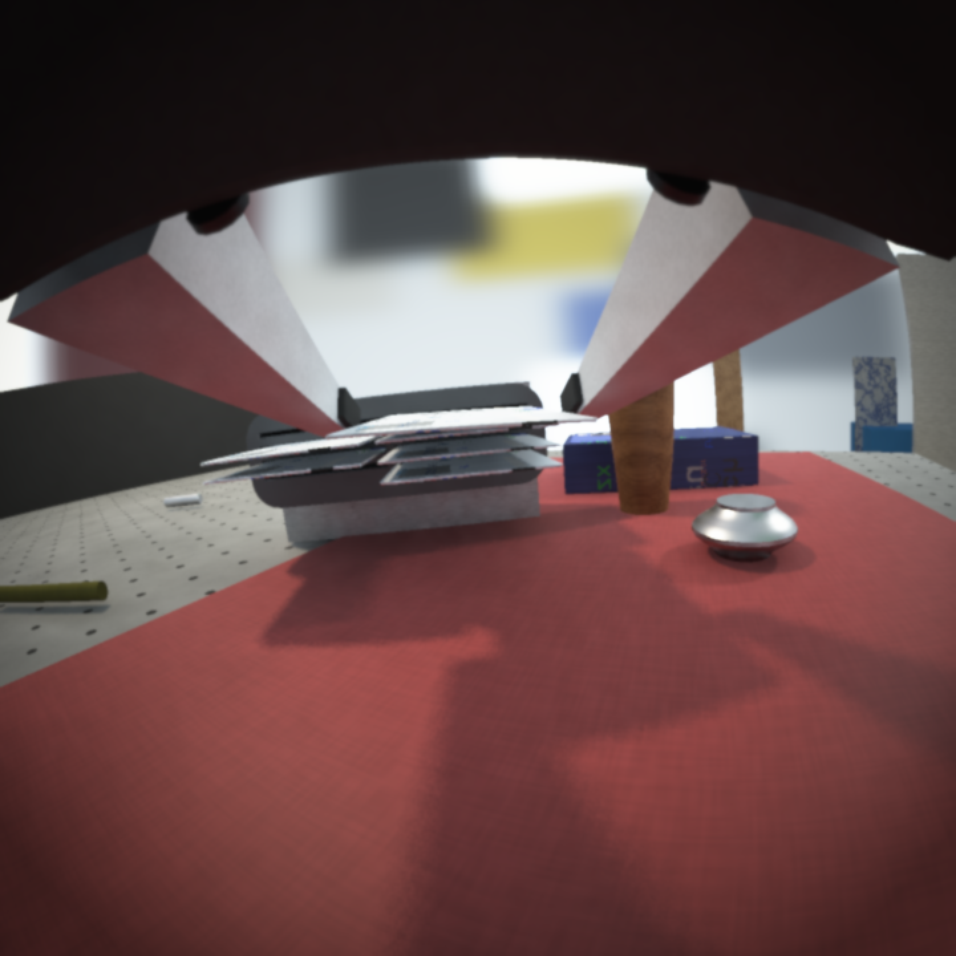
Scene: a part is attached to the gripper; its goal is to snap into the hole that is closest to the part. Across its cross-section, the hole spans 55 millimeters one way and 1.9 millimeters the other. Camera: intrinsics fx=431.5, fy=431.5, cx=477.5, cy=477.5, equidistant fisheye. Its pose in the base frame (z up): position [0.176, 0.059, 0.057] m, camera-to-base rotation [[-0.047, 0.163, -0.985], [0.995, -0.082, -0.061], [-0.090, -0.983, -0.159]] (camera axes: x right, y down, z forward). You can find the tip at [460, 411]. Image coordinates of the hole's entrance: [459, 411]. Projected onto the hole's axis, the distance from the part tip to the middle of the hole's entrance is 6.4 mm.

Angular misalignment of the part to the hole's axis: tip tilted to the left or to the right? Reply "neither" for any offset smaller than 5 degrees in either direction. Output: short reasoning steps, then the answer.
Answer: Tip at [460, 411]
50 mm back along its center line: [460, 418]
If it were straight, that would be at [467, 411]
The difference has a component of 6.6 px to the left
At about 3.64 px/mm, that's 6.6 / 3.64 = 1.8 mm
Its tail end leans asin(1.8 / 50) = 2° that way, so its tip points to the right
So: neither
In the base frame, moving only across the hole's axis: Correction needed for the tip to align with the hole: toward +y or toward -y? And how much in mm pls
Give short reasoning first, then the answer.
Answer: Move to the right ≈ 0.0 mm, along [-0.13, 0.99, -0.09]
Move toward the bottom of the picture ≈ 0.0 mm, along [0.01, -0.09, -1.00]
y: 0.0 × 0.99 + 0.0 × -0.09 = 0.0 mm
So: 0.0 mm
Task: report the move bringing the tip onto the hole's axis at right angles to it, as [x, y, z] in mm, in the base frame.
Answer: [0.0, 0.0, 0.0]
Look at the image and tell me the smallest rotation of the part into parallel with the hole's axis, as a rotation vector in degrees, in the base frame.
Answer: [0, -2, 2]
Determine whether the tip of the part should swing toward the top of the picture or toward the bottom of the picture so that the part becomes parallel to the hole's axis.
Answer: Down
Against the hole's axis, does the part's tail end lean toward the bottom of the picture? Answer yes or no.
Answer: Yes
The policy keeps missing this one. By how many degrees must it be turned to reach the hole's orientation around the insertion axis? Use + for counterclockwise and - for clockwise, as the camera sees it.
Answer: 2°
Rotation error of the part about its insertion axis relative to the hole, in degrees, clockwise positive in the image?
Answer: +2
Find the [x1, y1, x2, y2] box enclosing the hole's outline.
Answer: [393, 403, 525, 421]
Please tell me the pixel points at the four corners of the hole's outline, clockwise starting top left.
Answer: [393, 416], [525, 403], [525, 408], [393, 421]
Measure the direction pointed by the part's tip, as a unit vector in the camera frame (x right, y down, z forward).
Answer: [-0.04, -0.19, 0.98]
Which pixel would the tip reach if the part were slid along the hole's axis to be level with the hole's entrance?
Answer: [459, 411]
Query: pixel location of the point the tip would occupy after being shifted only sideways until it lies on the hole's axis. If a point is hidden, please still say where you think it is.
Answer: [460, 411]
